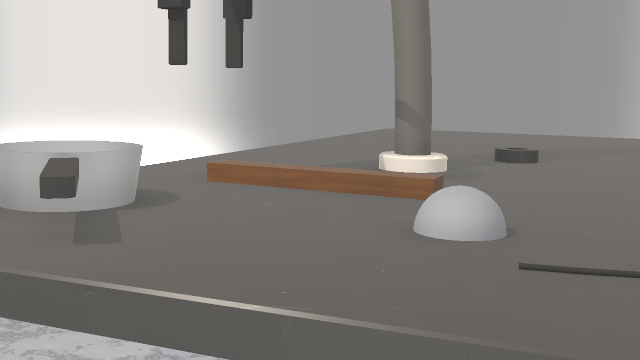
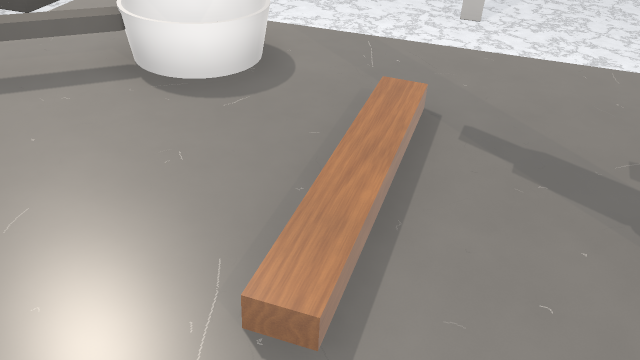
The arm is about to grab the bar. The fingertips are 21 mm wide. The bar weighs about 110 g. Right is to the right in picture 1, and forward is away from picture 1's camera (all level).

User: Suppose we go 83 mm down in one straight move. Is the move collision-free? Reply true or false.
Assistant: true
